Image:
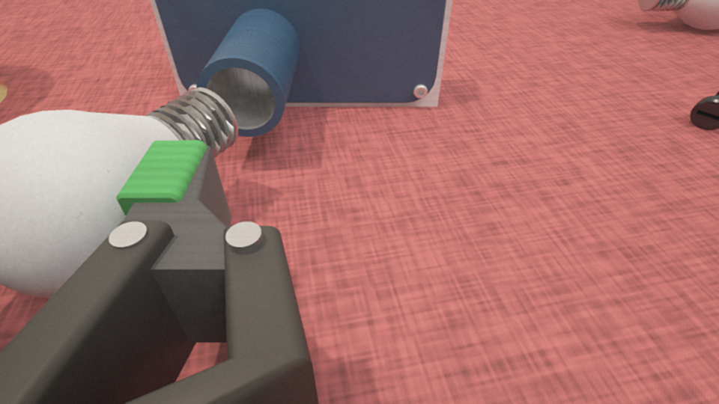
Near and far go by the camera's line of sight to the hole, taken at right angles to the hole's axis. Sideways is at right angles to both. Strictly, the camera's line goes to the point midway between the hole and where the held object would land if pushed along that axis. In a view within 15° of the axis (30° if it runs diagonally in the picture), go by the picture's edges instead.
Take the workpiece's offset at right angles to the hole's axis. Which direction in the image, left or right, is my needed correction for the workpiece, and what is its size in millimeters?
Right, 4.2 mm

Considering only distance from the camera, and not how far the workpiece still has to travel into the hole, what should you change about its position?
Move it closer to the camera

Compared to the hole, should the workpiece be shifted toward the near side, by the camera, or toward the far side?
Toward the near side, 2.8 mm.

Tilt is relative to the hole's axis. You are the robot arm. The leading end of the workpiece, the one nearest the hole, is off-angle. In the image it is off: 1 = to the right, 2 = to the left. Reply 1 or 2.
1

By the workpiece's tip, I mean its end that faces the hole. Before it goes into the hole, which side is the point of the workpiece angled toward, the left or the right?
It's angled toward the right.
